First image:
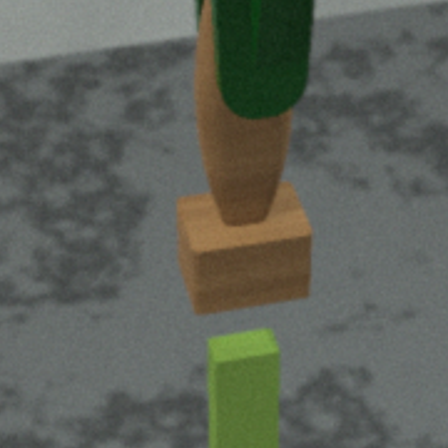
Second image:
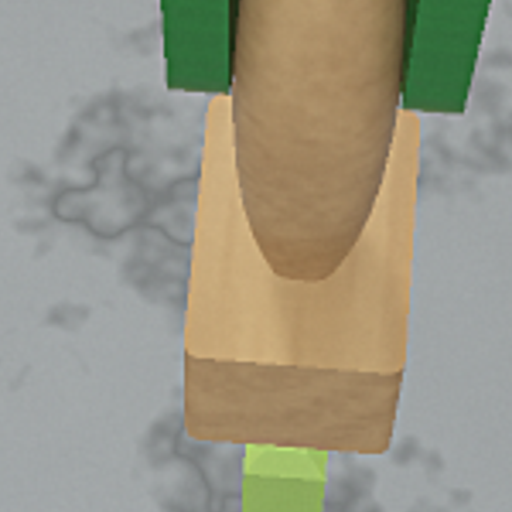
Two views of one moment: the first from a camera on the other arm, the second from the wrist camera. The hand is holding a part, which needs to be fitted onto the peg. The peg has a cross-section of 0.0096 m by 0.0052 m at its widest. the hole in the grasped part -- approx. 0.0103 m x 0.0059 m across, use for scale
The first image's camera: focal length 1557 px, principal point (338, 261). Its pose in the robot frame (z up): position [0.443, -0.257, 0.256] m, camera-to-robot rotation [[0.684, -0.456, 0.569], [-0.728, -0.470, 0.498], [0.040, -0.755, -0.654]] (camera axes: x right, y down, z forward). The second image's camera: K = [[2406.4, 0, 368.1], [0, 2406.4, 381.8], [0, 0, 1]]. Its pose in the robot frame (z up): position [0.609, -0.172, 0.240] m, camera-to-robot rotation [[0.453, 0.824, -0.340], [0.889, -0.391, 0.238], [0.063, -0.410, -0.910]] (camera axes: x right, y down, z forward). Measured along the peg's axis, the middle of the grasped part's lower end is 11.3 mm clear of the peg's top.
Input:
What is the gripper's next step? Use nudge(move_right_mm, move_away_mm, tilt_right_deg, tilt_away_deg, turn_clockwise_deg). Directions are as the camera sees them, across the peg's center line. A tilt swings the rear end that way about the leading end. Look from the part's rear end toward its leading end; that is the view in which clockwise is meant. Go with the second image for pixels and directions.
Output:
nudge(0.0, 0.0, 0, 0, 0)
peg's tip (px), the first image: (243, 338)
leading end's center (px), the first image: (243, 280)
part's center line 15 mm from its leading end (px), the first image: (243, 195)
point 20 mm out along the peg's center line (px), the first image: (243, 231)
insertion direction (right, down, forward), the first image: [-0.04, 0.76, 0.65]
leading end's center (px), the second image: (297, 322)
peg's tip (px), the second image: (290, 399)
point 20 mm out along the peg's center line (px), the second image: (302, 254)
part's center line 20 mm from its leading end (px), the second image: (311, 153)
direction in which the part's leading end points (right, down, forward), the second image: [-0.06, 0.41, 0.91]
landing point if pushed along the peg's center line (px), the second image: (290, 399)
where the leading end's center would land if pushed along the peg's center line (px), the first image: (243, 338)
